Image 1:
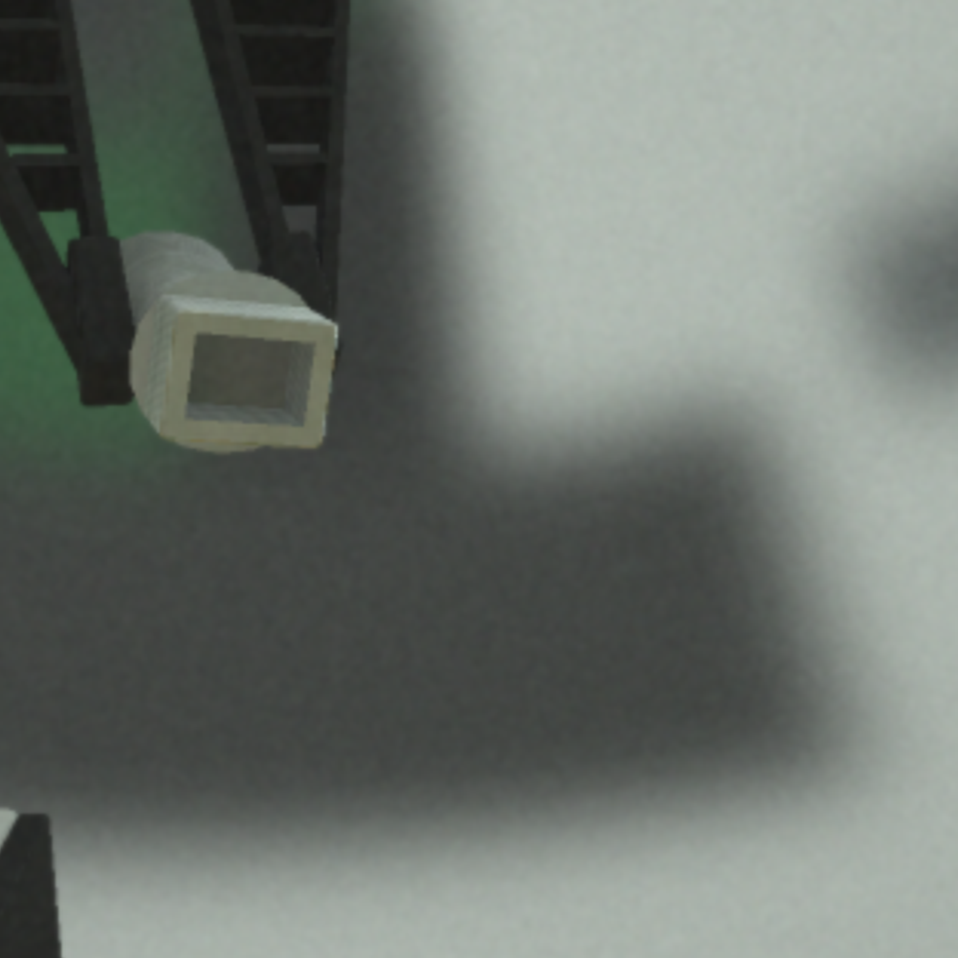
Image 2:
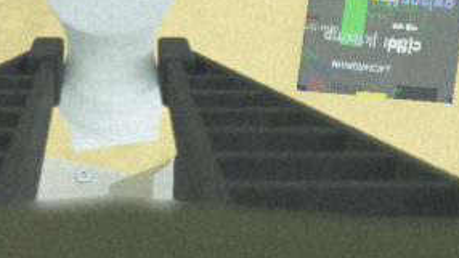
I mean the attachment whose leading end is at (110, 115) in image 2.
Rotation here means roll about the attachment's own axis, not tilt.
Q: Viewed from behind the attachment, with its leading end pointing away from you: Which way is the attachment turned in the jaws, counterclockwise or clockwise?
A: Counterclockwise
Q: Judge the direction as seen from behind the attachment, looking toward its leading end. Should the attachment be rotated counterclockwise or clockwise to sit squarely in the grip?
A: Clockwise
